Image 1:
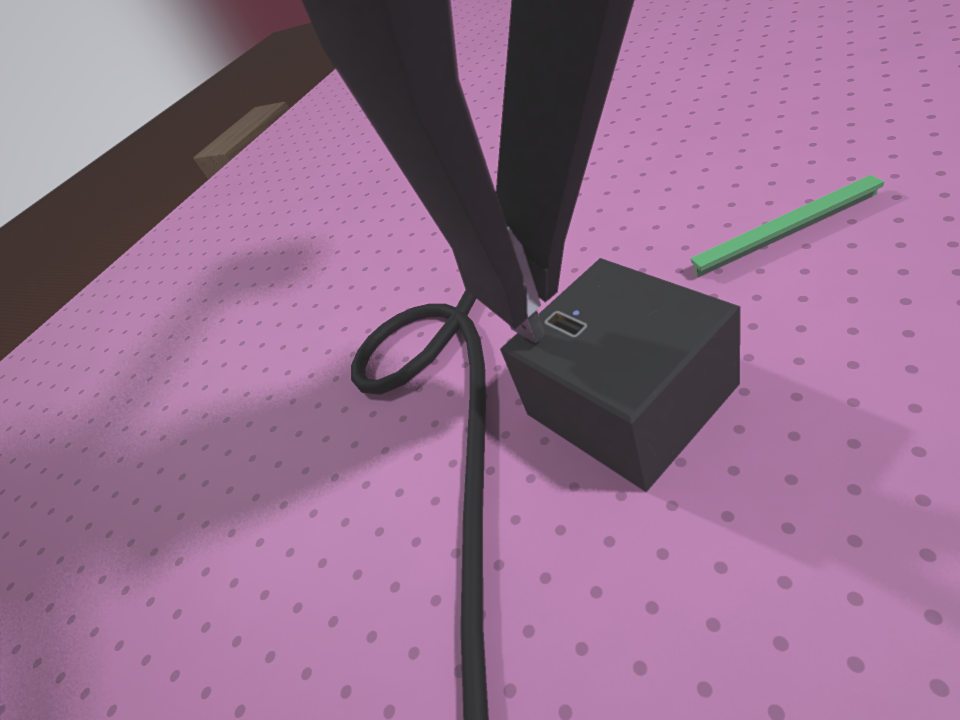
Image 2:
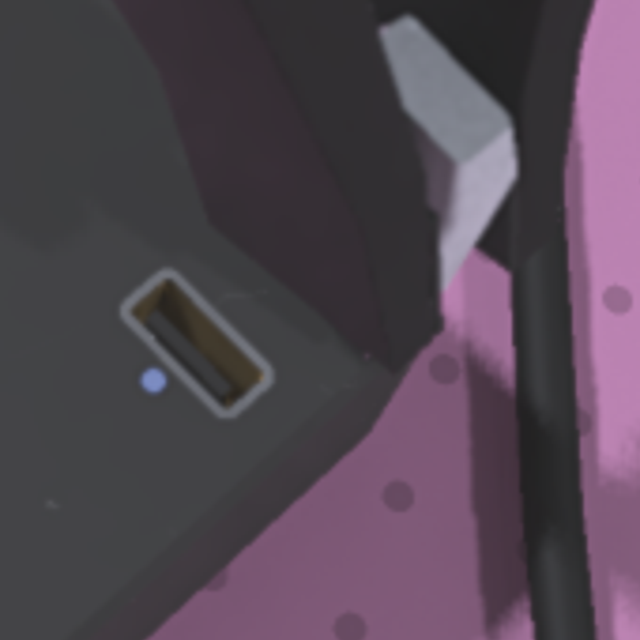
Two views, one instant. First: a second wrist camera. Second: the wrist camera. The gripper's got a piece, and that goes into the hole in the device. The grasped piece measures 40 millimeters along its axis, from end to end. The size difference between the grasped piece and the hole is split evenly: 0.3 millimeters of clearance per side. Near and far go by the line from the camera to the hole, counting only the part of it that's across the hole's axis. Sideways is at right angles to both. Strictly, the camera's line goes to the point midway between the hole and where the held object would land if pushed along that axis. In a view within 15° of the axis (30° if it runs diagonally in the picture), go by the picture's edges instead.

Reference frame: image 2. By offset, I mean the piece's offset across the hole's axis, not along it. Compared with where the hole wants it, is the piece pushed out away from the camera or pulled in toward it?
Pushed out
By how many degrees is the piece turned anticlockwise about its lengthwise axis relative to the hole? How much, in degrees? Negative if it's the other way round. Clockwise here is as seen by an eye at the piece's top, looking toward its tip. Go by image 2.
-1.5
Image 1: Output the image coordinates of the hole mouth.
(565, 323)
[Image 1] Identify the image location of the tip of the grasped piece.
(527, 332)
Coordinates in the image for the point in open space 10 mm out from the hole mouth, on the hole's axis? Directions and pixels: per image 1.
(558, 301)
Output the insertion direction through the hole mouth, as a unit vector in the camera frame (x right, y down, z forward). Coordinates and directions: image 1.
[0.30, 0.67, 0.68]
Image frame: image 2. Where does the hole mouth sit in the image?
(197, 343)
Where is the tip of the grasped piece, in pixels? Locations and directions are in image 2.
(335, 297)
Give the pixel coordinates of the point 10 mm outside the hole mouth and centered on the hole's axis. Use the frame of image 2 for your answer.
(210, 302)
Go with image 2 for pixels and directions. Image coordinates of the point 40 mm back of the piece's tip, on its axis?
(433, 92)
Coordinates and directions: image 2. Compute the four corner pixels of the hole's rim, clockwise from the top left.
(126, 311), (168, 275), (267, 375), (226, 412)
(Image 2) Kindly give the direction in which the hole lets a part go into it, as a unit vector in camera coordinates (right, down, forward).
[-0.15, 0.28, 0.95]
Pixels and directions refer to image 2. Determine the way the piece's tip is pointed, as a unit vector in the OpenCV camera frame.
[-0.15, 0.28, 0.95]
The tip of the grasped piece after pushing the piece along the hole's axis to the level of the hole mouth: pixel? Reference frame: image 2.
(329, 310)
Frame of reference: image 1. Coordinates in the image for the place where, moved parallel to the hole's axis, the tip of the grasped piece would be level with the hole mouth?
(530, 338)
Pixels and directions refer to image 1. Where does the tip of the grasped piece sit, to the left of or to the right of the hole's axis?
left
